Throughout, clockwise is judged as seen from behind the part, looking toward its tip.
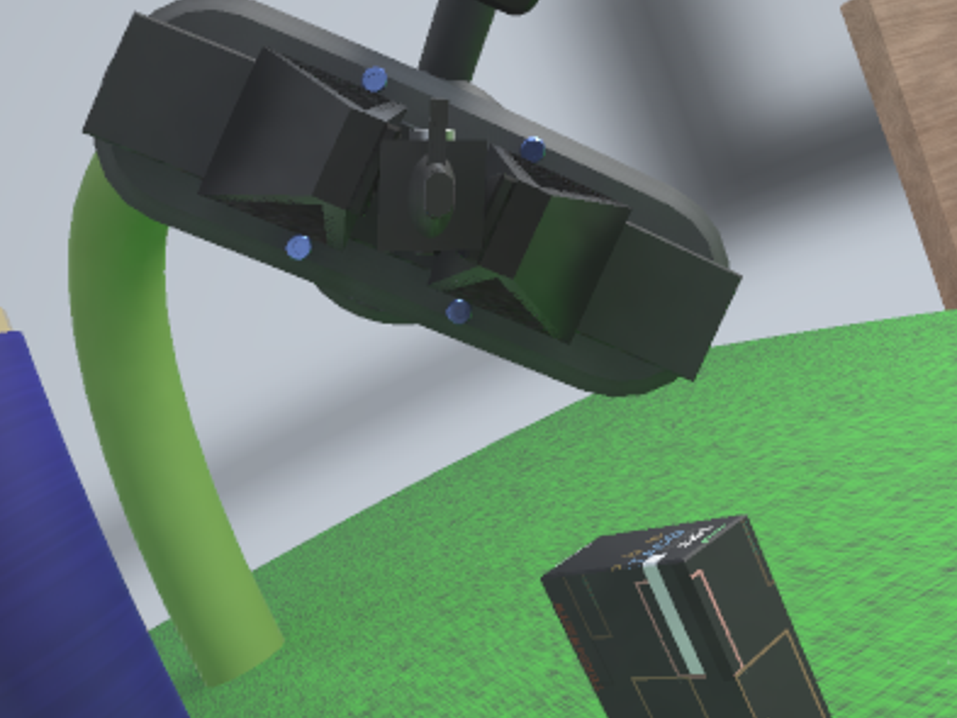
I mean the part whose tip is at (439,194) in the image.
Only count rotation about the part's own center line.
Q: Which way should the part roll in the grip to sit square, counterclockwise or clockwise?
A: Counterclockwise
